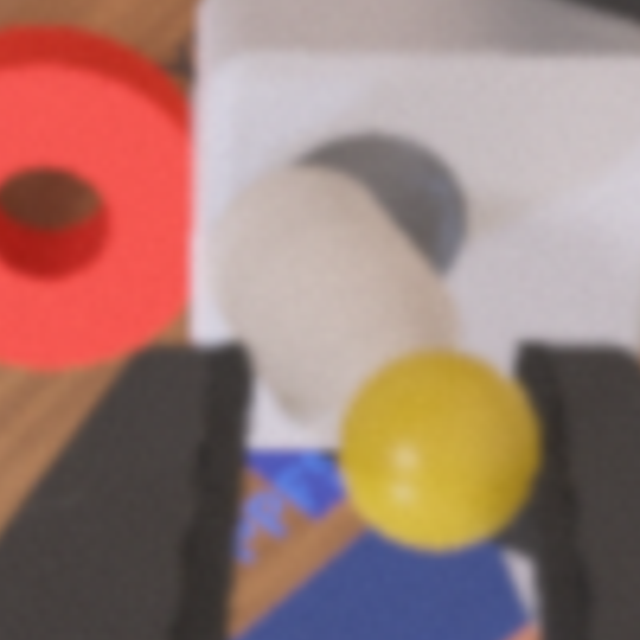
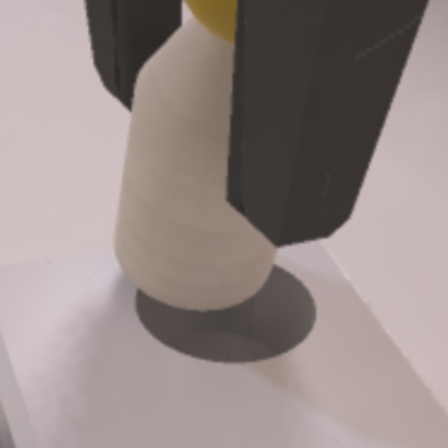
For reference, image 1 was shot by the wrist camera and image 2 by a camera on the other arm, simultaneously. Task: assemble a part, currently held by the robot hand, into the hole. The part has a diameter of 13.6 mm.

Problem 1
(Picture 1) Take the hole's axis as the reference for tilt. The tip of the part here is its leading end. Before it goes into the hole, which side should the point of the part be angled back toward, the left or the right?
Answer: It should be angled back toward the right.
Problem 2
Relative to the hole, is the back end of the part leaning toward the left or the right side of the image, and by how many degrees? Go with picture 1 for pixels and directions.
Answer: Toward the right side, 13.8 degrees
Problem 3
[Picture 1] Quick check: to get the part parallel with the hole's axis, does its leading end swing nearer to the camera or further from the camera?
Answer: Further
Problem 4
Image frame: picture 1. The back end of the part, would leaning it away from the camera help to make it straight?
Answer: No
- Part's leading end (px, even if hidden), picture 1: [290, 250]
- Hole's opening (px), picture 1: [366, 226]
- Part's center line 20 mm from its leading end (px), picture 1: [395, 390]
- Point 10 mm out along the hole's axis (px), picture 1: [384, 294]
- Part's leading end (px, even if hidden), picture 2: [192, 251]
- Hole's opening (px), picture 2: [225, 304]
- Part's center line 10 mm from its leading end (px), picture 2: [215, 158]
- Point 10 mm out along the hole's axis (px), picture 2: [239, 195]
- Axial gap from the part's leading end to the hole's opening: 1.7 mm
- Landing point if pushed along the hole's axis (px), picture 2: [190, 267]
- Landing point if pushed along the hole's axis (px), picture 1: [288, 240]
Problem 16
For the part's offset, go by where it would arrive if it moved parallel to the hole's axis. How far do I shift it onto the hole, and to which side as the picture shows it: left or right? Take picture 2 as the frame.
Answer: 3.2 mm to the right
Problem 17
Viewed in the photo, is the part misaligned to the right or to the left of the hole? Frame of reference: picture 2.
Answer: Left
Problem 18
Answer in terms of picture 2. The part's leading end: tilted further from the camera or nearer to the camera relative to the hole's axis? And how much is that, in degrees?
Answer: Further, 12.6°
